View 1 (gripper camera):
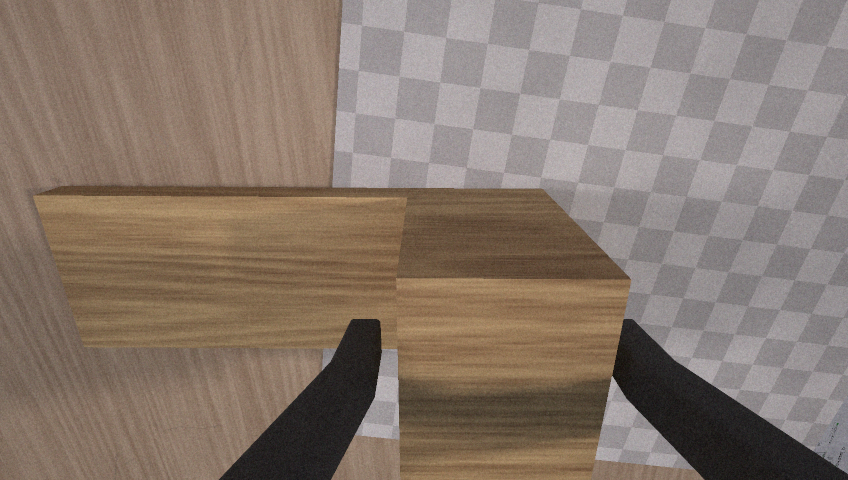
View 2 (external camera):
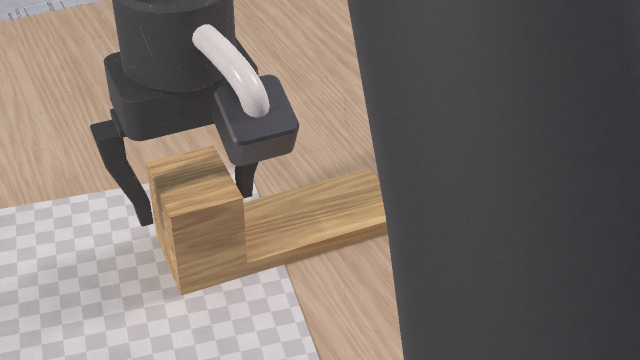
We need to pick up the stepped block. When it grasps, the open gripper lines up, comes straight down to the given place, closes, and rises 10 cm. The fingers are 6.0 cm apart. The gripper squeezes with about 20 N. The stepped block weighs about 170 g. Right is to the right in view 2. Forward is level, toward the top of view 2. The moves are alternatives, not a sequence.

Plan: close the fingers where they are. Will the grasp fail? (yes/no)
no

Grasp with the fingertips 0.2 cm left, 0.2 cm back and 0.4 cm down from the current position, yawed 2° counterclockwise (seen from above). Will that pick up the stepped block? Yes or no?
Yes

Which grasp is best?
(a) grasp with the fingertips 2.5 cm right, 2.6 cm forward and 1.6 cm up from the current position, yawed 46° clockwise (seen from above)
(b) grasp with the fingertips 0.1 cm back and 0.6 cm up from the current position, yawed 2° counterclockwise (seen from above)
(b)

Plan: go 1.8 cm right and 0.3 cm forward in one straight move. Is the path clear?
No

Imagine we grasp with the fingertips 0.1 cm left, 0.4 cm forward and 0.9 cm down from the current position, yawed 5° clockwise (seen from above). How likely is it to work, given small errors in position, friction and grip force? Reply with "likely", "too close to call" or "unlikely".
likely

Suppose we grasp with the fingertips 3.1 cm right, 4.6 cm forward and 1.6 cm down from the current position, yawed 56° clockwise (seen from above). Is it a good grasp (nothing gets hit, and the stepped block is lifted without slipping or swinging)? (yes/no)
no

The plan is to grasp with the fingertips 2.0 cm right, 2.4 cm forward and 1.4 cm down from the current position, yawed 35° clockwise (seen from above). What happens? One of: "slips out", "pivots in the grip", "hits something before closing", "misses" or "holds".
hits something before closing

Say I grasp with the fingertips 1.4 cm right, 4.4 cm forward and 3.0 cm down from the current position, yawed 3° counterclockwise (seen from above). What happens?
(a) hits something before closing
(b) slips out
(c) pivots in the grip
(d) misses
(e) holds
a

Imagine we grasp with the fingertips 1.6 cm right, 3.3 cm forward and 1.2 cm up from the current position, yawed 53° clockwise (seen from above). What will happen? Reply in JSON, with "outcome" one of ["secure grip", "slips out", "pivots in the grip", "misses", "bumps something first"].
{"outcome": "slips out"}

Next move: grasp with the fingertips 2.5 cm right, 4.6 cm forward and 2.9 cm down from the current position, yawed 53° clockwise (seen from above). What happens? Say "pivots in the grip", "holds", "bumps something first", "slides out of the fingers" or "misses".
misses

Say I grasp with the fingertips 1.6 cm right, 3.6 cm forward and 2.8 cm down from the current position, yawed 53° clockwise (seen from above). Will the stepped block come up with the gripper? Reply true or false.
false

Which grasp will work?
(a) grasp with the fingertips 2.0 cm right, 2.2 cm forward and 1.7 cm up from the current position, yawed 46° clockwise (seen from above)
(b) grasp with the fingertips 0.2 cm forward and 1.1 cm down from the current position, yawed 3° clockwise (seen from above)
(b)
